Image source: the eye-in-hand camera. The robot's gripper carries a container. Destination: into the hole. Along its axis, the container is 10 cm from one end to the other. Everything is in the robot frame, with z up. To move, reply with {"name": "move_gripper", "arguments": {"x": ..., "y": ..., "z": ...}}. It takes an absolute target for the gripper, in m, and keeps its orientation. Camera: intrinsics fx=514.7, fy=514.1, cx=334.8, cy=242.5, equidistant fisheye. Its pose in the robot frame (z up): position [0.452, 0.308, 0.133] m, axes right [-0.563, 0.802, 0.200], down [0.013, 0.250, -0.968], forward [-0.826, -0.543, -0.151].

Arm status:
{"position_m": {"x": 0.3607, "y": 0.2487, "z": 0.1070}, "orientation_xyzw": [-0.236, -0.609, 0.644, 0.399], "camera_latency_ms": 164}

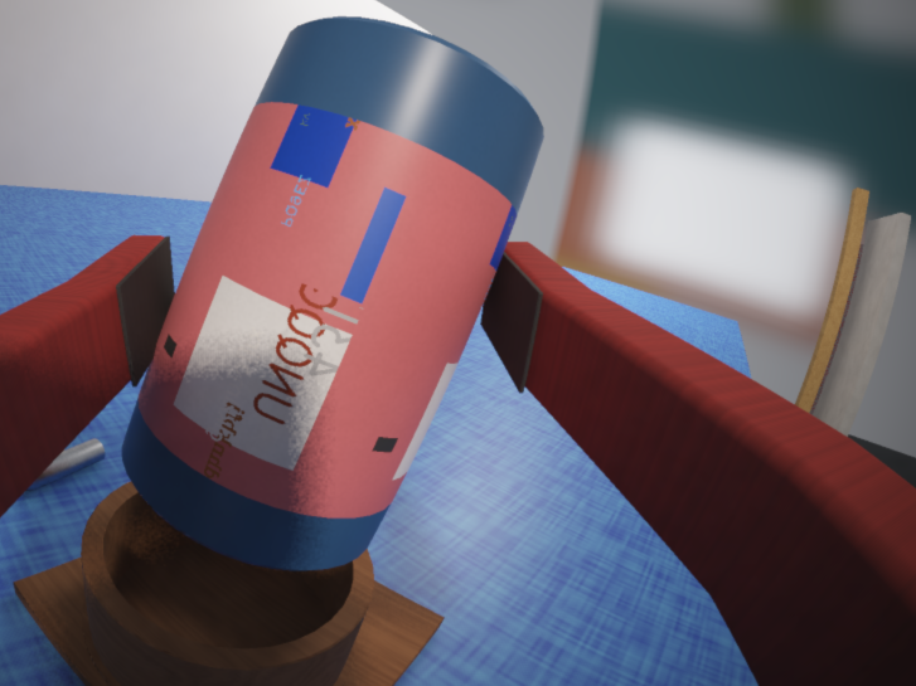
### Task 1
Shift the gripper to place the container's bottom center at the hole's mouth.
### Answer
{"name": "move_gripper", "arguments": {"x": 0.3635, "y": 0.2484, "z": 0.0884}}
